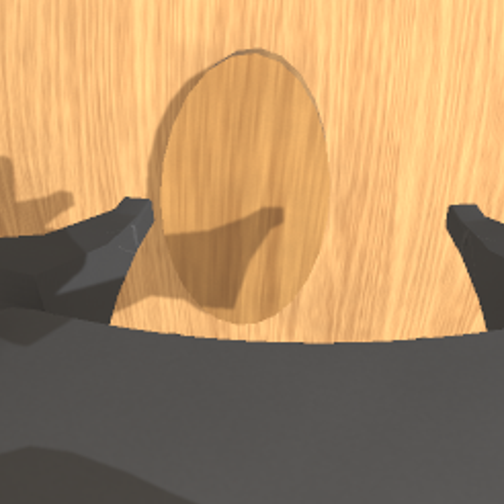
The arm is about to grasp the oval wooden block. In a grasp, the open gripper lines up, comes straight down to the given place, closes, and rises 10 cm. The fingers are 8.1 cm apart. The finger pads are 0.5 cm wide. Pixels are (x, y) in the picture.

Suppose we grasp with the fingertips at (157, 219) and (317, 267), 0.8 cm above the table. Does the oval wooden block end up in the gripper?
Yes
